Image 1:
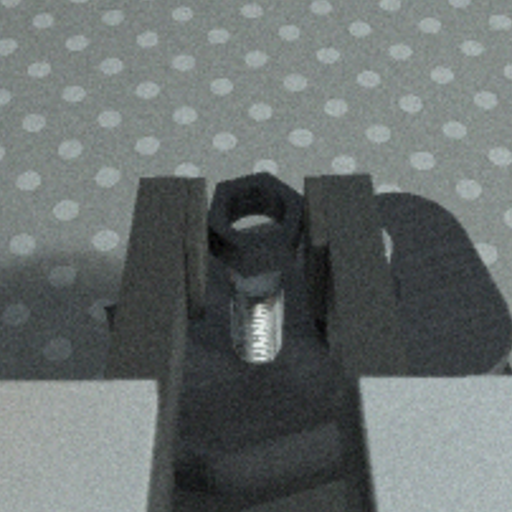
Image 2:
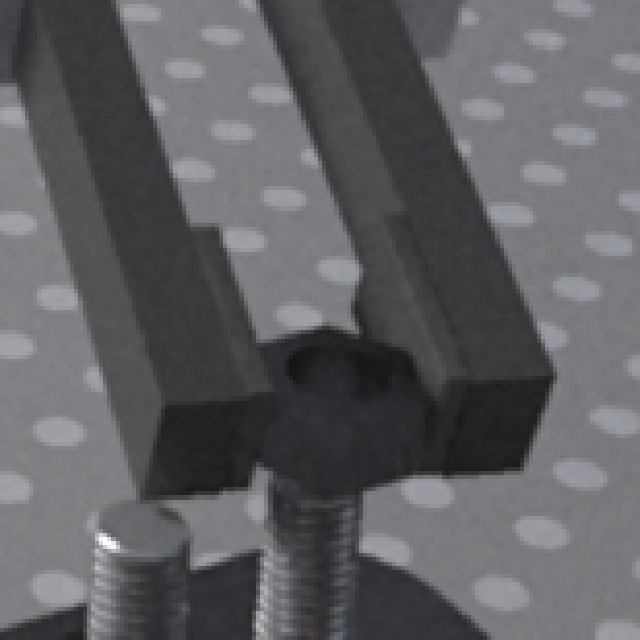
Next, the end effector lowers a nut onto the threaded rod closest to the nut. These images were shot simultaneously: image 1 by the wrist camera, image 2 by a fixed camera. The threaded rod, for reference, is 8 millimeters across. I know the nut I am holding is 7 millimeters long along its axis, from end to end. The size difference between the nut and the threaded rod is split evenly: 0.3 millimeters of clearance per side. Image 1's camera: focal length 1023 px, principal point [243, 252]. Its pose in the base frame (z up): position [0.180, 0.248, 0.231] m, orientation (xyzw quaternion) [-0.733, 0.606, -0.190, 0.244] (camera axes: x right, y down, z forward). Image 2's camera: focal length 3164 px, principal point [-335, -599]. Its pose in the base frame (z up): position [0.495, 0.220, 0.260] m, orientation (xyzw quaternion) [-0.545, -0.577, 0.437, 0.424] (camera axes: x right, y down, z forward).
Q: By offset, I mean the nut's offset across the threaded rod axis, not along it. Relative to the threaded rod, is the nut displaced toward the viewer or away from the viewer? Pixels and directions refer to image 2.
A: Toward the viewer

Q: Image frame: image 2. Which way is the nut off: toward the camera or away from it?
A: Toward the camera, 2.7 mm.

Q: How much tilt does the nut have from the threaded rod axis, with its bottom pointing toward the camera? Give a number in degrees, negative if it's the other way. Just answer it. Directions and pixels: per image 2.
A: 0

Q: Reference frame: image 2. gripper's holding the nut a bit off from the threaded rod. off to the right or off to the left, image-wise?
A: to the right

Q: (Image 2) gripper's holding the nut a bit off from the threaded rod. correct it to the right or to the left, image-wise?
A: to the left
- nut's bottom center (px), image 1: [255, 238]
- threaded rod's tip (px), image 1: [256, 272]
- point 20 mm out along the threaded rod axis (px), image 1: [255, 185]
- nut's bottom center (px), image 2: [333, 447]
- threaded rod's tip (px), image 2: [317, 473]
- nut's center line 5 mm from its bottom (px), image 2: [337, 392]
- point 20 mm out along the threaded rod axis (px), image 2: [333, 255]
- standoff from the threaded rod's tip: 4.3 mm
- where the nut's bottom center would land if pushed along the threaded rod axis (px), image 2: [329, 494]
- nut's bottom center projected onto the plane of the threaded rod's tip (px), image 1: [256, 256]
